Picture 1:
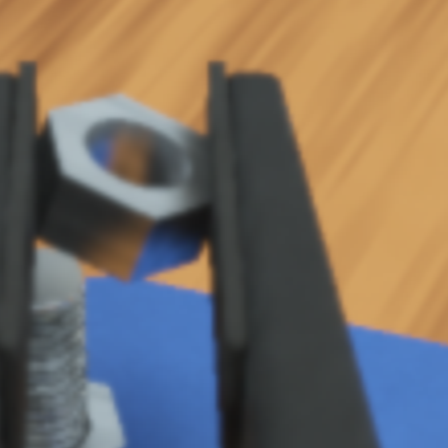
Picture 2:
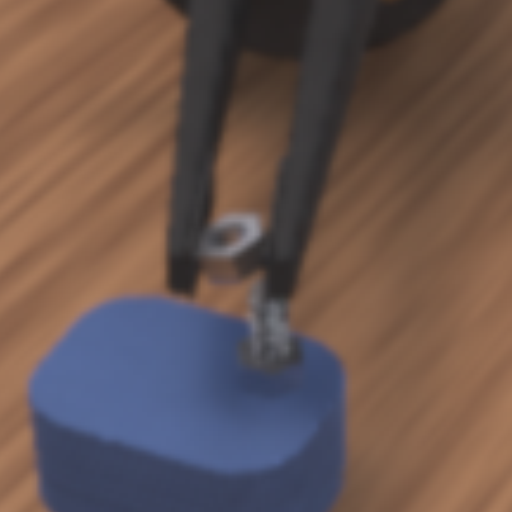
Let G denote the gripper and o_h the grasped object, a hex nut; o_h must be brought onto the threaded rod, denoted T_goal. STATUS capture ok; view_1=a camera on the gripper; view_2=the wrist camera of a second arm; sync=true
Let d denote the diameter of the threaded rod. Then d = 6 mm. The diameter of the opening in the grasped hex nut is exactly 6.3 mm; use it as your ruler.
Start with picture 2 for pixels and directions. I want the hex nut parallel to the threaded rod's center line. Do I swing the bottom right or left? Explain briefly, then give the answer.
Bottom at [239, 264]
10 mm back along its center line: [215, 208]
If it were straight, that would be at [237, 207]
The difference has a component of 21.8 px left
At about 7.02 px/mm, that's 21.8 / 7.02 = 3.1 mm
Its top leans asin(3.1 / 10) = 18° that way, so its bottom points right
So: Left
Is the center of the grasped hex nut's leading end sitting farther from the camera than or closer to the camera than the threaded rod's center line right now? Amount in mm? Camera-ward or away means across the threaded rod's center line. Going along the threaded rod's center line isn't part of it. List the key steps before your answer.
Picture 2: bottom at [239, 264], threaded rod at [269, 288]
Picture 1: bottom at [109, 222], threaded rod at [35, 276]
Let g be the gap along the axis, d the offset away from picture 2's camera, and s the offset to the right in picture 2
s ≈ -4.2 mm
In picture 2 it looks 3.6 mm out along the axis: 0.8 g + 0.6 d = 3.6
In picture 1 it looks 2.9 mm out along the axis: 0.79 g - 0.61 d - 0.04 s = 2.9
Solving: g = 4.0 mm, d = 0.7 mm
So: 0.7 mm farther
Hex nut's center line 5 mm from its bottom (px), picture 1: [136, 155]
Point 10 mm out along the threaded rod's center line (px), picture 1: [31, 134]
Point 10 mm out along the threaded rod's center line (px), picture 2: [267, 232]
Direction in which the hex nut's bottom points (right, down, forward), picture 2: [0.36, 0.75, 0.56]
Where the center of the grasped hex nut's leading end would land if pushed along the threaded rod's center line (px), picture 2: [239, 286]
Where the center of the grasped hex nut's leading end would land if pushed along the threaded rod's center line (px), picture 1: [109, 278]
